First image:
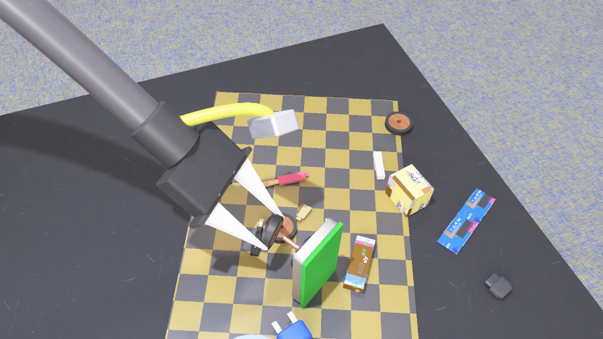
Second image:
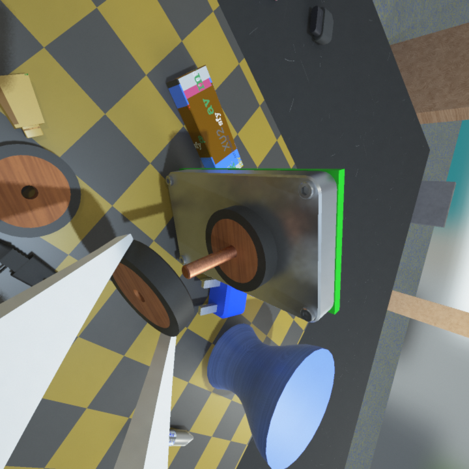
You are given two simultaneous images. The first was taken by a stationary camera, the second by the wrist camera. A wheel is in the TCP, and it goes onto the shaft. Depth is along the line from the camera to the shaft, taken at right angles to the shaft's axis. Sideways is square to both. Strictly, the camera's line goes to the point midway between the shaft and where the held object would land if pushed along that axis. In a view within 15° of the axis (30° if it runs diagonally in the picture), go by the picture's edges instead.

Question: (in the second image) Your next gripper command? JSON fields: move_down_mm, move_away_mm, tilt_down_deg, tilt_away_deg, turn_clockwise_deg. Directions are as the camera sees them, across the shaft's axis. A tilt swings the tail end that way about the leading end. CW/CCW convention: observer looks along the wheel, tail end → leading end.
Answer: {"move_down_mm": 1.6, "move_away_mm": -3.3, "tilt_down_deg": -16, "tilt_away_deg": -1, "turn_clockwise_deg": 0}
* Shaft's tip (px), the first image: [283, 237]
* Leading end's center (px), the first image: [276, 233]
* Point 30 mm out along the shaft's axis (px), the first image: [264, 223]
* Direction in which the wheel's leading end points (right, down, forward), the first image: [0.90, 0.41, -0.13]
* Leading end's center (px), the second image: [156, 281]
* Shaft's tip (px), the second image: [185, 272]
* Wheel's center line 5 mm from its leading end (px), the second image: [147, 289]
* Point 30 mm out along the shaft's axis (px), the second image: [117, 303]
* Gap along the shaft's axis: 12 mm
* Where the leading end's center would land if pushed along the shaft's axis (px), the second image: [180, 270]
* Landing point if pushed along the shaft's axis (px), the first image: [283, 239]
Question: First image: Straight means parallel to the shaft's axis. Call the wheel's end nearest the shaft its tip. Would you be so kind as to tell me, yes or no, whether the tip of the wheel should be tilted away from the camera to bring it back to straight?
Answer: No
